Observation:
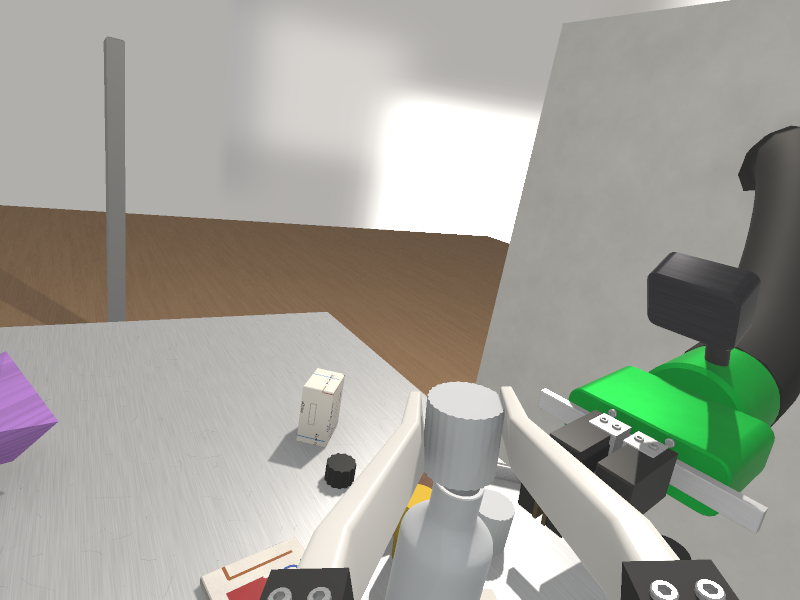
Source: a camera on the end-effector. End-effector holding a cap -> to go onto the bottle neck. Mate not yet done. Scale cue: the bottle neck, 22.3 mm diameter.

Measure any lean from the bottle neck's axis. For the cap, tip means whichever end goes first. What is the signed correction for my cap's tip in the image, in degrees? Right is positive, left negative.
-6°
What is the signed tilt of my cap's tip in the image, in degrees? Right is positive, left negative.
6°
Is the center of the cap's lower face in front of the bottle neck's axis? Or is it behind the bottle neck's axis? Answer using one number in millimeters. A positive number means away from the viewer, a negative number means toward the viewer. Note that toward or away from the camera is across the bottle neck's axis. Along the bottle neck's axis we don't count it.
-22.5
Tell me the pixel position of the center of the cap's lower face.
(458, 466)
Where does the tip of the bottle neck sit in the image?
(459, 482)
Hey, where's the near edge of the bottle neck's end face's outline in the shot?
(456, 497)
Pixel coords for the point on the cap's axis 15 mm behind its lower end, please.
(462, 431)
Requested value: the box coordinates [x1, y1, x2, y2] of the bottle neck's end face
[436, 466, 483, 499]
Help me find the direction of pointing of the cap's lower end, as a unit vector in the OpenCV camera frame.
[-0.07, 0.96, 0.29]
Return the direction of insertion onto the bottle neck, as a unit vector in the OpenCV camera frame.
[-0.17, 0.94, 0.30]
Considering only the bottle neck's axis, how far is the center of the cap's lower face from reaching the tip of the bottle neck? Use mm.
23.1 mm
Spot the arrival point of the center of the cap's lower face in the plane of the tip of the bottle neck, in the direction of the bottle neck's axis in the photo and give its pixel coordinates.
(446, 514)
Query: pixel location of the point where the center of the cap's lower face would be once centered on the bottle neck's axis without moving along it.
(470, 437)
